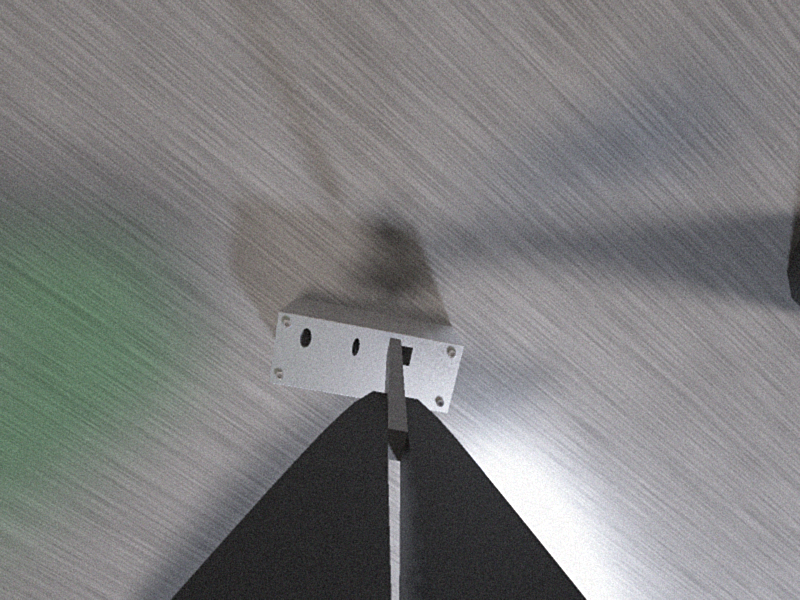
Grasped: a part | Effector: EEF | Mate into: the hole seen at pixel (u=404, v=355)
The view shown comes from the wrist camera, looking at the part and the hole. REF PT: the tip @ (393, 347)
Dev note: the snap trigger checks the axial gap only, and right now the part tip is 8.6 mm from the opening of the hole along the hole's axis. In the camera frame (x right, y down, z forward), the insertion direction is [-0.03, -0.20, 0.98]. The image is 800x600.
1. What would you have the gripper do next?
Shift the part 5.4 mm right and 8.4 mm away from the camera. Then push it straight in.

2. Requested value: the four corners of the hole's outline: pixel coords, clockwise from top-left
(400, 345), (413, 347), (409, 366), (396, 364)

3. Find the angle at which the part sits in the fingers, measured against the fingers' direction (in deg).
0.0 degrees

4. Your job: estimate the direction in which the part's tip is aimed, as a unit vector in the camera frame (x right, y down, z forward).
[-0.02, -0.19, 0.98]

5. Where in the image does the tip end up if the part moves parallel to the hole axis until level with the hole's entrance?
(393, 341)

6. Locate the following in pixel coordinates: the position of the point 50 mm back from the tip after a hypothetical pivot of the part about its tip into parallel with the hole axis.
(395, 390)

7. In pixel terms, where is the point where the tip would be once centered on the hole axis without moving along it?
(405, 361)
